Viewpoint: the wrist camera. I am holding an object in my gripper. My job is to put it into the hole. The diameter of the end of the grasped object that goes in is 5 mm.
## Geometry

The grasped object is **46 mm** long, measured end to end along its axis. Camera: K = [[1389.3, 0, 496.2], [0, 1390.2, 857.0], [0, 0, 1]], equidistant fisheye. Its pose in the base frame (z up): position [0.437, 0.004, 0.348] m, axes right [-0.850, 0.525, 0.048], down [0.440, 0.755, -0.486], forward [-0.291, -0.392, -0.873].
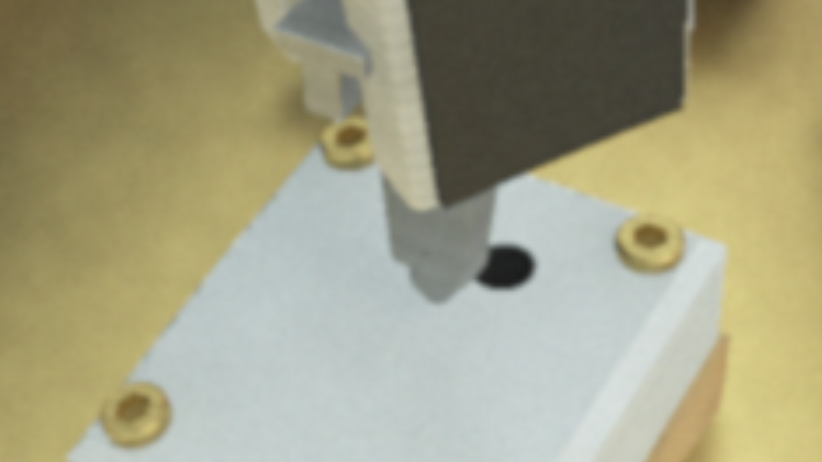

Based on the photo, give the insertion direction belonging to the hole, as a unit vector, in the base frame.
[-0.21, -0.12, -0.97]

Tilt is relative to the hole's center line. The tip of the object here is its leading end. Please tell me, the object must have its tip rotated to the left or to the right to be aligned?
To the right.

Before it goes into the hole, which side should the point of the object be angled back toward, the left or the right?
It should be angled back toward the right.

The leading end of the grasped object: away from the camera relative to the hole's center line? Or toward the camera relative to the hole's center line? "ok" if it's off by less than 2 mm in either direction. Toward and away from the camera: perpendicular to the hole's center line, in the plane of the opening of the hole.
toward
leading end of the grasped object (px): (438, 293)
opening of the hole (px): (503, 266)

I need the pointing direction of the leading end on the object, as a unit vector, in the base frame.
[-0.13, -0.20, -0.97]

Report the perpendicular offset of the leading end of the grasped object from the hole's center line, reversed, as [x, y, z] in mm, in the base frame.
[-7.5, -1.7, 1.8]
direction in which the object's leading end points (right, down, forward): [-0.04, 0.26, 0.96]
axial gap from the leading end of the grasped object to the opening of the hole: 3 mm

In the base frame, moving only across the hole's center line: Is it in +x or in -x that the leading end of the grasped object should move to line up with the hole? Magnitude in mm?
7 mm -x
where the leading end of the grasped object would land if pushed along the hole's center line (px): (441, 314)
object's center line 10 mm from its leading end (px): (439, 220)
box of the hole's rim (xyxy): [472, 244, 534, 289]
